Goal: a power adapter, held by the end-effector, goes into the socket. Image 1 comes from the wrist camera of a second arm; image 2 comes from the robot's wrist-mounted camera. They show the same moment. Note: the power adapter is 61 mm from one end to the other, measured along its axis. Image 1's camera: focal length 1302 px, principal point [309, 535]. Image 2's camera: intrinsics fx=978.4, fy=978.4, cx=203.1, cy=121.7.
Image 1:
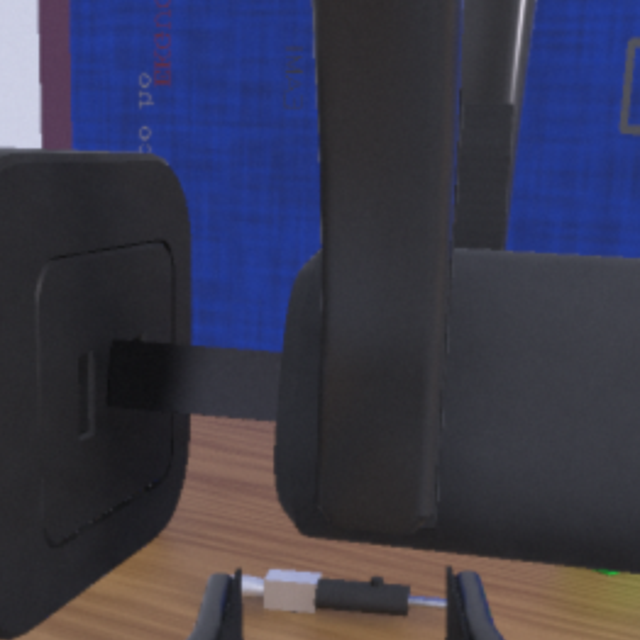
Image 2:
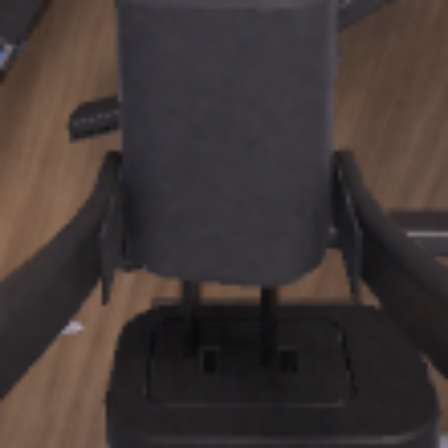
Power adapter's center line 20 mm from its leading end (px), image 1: [332, 393]
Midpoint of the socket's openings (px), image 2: [249, 358]
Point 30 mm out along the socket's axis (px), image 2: [248, 186]
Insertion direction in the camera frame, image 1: [-0.96, -0.11, 0.24]
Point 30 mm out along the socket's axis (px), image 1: [420, 410]
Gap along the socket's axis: 1.0 mm
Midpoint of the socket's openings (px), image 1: [114, 384]
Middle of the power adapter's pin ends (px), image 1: [135, 377]
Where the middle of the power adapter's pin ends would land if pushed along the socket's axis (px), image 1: [126, 376]
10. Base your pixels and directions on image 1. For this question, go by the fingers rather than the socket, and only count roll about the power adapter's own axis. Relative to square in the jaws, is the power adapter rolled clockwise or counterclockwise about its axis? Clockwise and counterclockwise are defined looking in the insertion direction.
Clockwise
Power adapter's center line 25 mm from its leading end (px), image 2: [229, 211]
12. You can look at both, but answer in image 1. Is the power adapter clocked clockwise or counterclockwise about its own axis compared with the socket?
Clockwise
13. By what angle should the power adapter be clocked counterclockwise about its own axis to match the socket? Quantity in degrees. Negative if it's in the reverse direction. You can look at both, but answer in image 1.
13
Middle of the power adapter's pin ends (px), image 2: [230, 354]
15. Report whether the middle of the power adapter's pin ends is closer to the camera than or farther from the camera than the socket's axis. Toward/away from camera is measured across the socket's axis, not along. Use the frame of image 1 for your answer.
Farther
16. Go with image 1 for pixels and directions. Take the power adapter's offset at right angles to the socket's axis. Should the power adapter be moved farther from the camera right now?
No
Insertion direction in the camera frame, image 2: [0.02, 0.95, 0.31]
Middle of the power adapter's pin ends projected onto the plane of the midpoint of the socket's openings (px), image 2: [230, 359]
